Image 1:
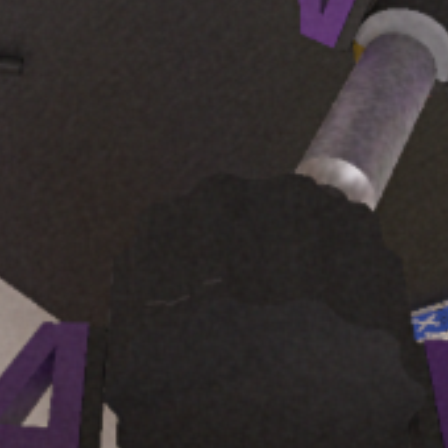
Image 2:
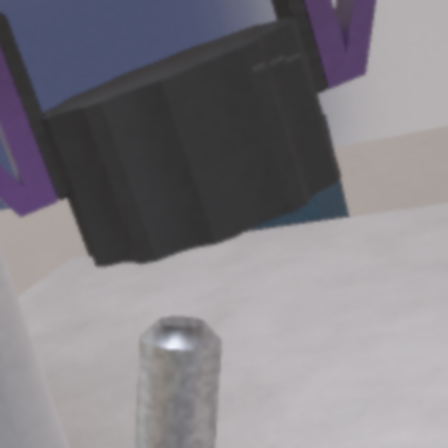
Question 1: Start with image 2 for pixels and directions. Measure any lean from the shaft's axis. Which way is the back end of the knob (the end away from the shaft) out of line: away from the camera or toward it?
Toward it

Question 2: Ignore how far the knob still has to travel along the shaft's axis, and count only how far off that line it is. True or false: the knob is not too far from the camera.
False

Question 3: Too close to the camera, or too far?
Too far.

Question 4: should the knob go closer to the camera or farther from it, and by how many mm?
closer to the camera, 3 mm

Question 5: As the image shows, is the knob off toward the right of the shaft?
Yes

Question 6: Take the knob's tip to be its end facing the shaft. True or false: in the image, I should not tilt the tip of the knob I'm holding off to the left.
False

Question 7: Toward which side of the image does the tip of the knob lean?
Right
